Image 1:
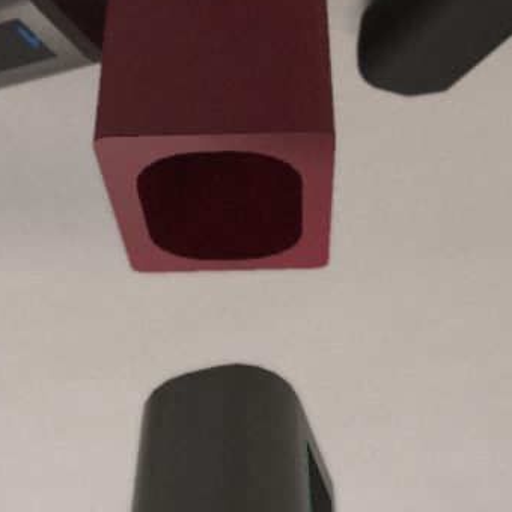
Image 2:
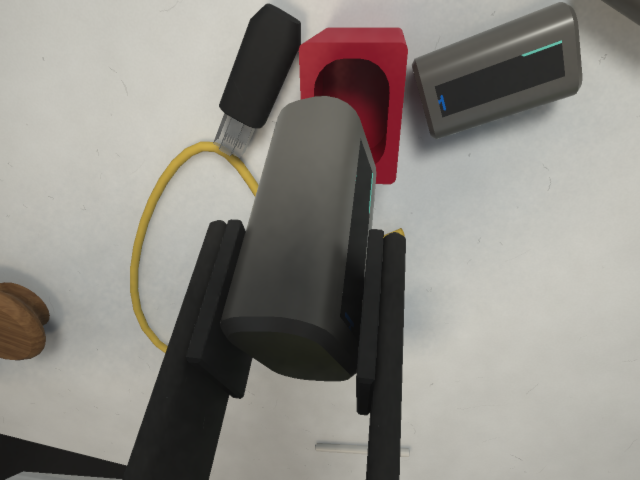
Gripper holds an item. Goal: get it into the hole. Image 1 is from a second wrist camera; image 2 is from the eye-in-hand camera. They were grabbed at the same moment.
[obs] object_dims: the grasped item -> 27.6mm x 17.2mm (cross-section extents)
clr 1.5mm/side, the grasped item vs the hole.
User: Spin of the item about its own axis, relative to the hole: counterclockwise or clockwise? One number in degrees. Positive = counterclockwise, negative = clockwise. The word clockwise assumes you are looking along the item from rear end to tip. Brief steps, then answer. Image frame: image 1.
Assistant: Across its tip, its midline runs from [180, 459] to [302, 432]
Matched to the hole, that would run from [176, 448] to [305, 443]
So it's rolled about 15° counterclockwise
Final answer: 15
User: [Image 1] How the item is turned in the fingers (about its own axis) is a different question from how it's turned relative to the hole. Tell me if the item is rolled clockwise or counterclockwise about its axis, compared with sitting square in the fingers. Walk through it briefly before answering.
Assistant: Across its tip, its midline runs from [180, 459] to [302, 432]
Square in the fingers, that would run from [176, 448] to [305, 443]
So it's rolled about 15° counterclockwise
Final answer: Counterclockwise
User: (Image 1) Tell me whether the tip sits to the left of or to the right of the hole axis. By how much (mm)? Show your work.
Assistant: Tip at [240, 446], hole at [222, 210]
Gap along the axis ≈ 27.4 mm
Pushed straight in, it lands at [241, 216]
Its miss has a component of 18.5 px right
Scale that way ≈ 7.9 px/mm
Offset = 18.5 / 7.9 = 2.3 mm
Final answer: 2.3 mm right
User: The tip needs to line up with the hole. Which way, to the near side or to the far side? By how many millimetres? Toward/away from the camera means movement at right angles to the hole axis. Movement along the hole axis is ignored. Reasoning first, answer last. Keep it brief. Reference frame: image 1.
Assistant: Image 1: tip at [240, 446], hole at [222, 210]
Image 2: tip at [330, 145], hole at [350, 118]
Let g be the gap along the axis, d the offset away from image 1's camera, and s the offset to the right in image 1
s ≈ 2.3 mm
In image 1 it looks 25.4 mm out along the axis: 0.9 g + 0.44 d = 25.4
In image 2 it looks 6.5 mm out along the axis: 0.27 g - 0.94 d + 0.2 s = 6.5
Solving: g = 27.5 mm, d = 1.5 mm
Final answer: 1.5 mm to the near side
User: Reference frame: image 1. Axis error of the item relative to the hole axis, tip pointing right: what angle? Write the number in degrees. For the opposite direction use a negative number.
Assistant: 1
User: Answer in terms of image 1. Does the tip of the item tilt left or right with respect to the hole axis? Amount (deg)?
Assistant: 1° right
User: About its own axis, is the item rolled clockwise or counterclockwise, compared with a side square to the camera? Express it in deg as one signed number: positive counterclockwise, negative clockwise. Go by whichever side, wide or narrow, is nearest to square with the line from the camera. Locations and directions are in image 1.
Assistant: 18
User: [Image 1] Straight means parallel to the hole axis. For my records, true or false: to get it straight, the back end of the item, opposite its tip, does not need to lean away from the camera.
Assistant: False
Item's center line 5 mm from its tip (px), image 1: [240, 485]
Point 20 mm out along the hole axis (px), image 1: [220, 372]
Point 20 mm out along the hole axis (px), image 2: [343, 142]
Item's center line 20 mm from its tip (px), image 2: [317, 221]
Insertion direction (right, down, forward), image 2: [0.15, -0.53, 0.84]
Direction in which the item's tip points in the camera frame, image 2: [0.14, -0.84, 0.53]
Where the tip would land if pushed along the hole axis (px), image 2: [342, 112]
